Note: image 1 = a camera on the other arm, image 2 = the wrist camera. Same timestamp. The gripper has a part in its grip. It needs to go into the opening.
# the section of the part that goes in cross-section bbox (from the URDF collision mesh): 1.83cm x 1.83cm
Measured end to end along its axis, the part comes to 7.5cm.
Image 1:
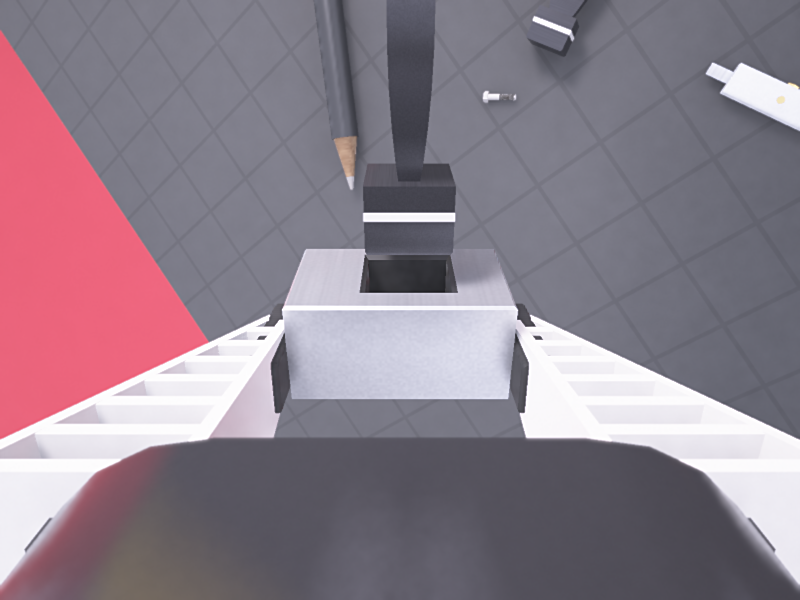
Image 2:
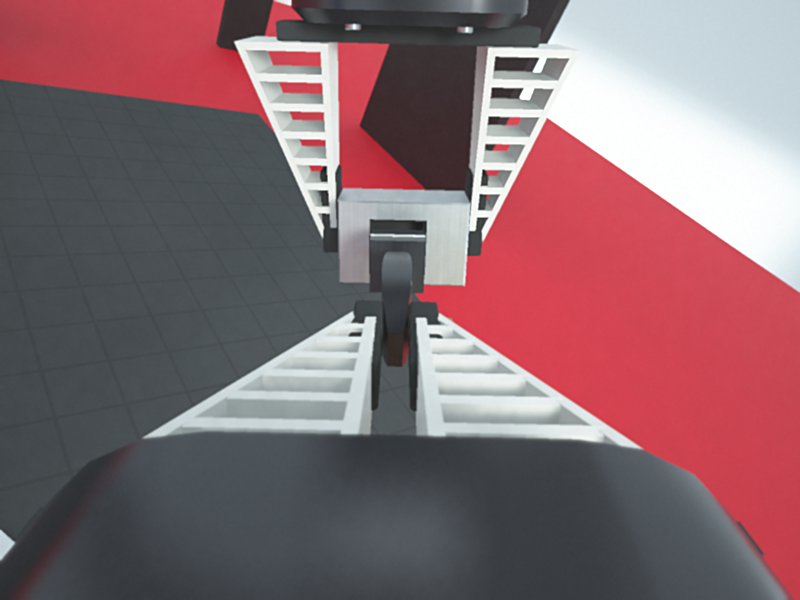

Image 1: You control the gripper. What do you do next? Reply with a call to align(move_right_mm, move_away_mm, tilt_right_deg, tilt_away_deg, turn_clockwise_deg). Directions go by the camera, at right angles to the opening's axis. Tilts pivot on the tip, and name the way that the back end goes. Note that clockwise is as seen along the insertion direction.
align(0.0, 0.0, 0, 0, 0)
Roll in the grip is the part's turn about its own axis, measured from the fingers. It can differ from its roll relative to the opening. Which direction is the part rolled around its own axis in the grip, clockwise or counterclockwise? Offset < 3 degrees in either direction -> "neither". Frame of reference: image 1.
neither
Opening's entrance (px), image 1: (408, 272)
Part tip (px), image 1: (408, 239)
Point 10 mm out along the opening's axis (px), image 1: (408, 231)
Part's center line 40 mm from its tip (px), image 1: (409, 42)
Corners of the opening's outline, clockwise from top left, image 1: (368, 256), (446, 256), (453, 290), (364, 290)
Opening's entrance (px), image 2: (397, 247)
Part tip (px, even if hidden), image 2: (397, 254)
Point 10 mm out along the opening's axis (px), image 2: (397, 255)
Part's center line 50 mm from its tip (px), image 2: (396, 308)
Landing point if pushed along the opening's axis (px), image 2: (397, 247)
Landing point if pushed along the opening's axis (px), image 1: (408, 272)
